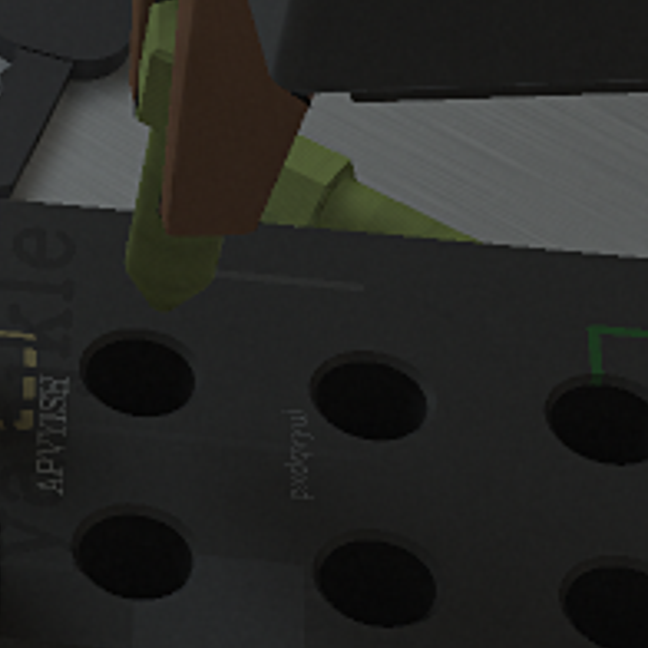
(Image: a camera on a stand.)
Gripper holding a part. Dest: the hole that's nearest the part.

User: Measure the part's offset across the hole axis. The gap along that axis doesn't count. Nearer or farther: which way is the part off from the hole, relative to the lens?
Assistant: Nearer
